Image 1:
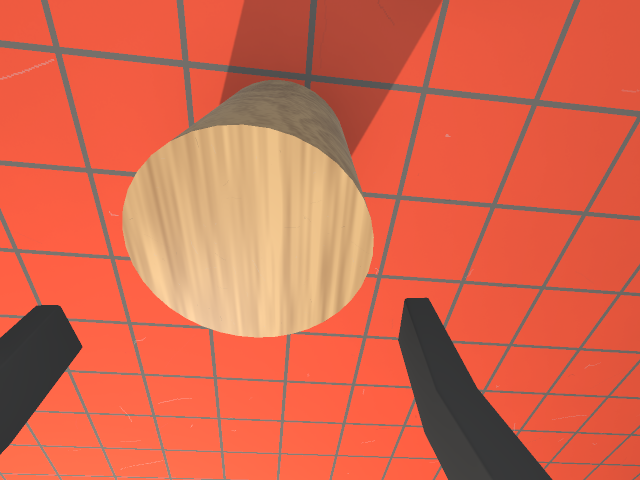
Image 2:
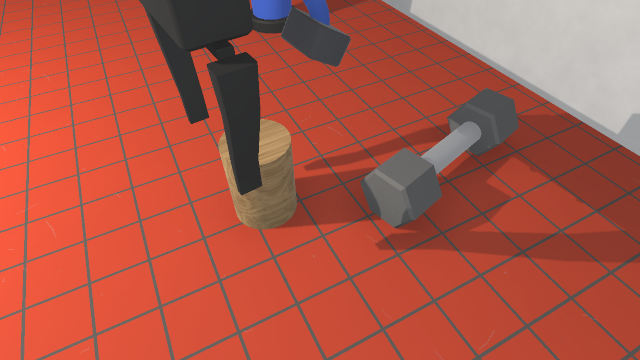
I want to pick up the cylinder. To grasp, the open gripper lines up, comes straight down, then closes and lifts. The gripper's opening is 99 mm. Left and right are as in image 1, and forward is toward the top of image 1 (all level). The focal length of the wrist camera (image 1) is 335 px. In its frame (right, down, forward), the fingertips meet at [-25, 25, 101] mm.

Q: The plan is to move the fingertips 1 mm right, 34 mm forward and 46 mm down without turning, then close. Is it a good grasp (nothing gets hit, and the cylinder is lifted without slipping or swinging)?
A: Yes.

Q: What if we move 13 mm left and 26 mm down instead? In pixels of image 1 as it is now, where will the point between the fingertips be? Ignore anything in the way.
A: [214, 273]

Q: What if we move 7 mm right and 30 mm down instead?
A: [271, 266]
